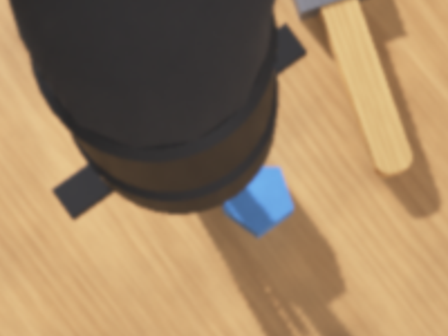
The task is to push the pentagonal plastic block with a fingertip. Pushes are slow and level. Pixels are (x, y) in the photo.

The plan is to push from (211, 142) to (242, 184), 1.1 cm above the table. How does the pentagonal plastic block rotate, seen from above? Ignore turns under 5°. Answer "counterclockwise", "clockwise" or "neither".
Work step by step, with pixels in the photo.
In the photo, it goes mostly down.
The center of mass is at (258, 200).
The push's line passes through the center of mass.
Pushing down, through the center of mass, slides it with almost no turn.
Answer: neither
